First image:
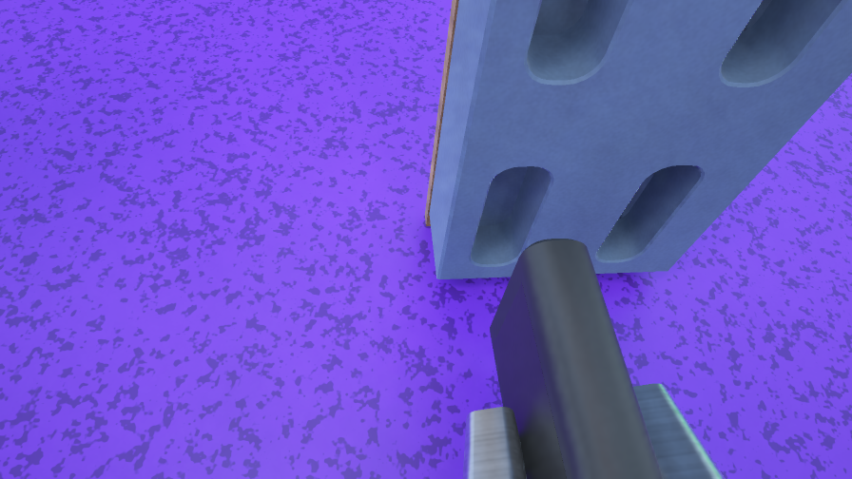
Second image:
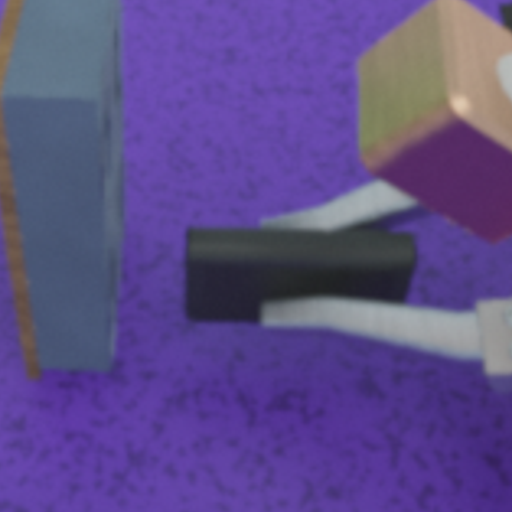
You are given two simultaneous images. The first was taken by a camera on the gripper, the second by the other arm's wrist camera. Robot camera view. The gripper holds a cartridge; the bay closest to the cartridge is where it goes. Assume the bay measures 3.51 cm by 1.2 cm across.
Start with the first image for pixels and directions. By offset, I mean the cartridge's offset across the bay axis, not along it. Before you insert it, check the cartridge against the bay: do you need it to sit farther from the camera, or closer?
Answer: Farther
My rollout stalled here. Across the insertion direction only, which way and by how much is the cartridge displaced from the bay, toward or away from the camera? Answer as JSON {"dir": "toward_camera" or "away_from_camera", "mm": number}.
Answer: {"dir": "toward_camera", "mm": 7}
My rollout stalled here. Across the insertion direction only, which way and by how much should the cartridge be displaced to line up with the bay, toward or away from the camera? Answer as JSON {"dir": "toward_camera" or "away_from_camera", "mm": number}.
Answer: {"dir": "away_from_camera", "mm": 7}
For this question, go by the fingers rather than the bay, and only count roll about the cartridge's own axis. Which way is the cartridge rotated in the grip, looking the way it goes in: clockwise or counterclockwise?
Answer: clockwise
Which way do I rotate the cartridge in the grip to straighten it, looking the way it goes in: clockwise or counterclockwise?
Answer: counterclockwise
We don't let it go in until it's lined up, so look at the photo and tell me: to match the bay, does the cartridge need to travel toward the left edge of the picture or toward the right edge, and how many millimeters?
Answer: Toward the left edge, 2 mm
